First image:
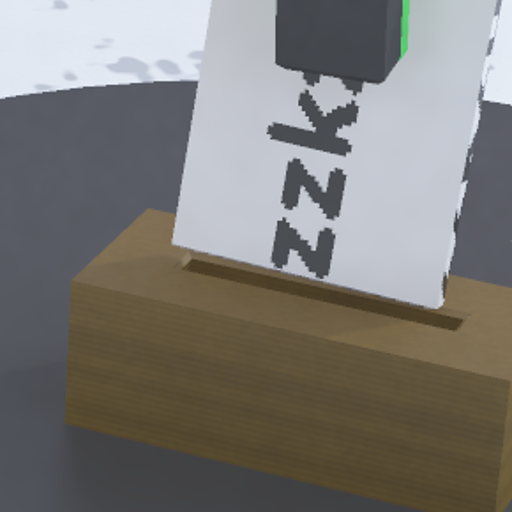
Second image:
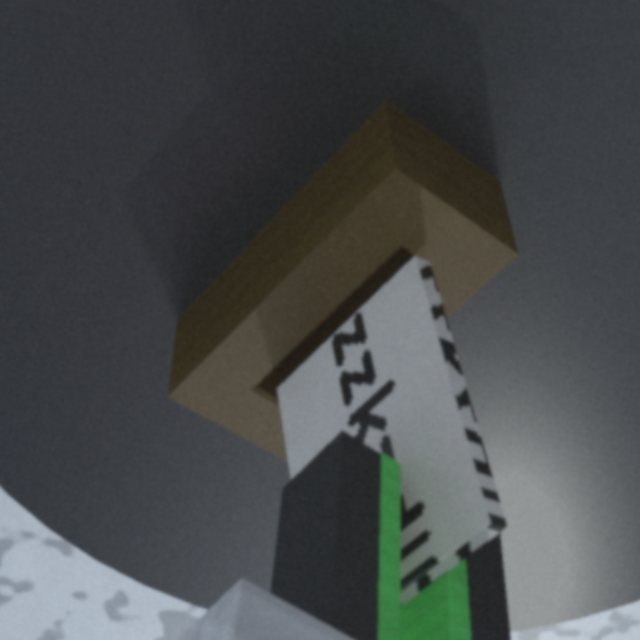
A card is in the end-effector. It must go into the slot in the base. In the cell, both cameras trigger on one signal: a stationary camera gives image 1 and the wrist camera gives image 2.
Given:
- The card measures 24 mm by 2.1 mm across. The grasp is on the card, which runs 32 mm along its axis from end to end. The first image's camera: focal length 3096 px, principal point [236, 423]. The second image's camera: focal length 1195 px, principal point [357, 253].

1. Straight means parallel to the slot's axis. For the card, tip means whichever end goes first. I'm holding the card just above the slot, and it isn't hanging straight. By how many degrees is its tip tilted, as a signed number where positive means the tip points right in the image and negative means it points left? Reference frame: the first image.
-5°

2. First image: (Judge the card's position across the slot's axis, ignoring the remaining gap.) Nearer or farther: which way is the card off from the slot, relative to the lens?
Farther

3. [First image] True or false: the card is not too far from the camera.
False

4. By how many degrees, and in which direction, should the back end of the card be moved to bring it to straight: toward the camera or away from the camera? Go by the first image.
10°, toward the camera

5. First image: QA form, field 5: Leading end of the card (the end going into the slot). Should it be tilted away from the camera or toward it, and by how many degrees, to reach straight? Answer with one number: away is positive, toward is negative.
10°

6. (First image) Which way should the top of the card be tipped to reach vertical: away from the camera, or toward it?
toward

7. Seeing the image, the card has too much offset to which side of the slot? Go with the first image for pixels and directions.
The left

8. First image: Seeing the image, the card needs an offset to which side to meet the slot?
The right
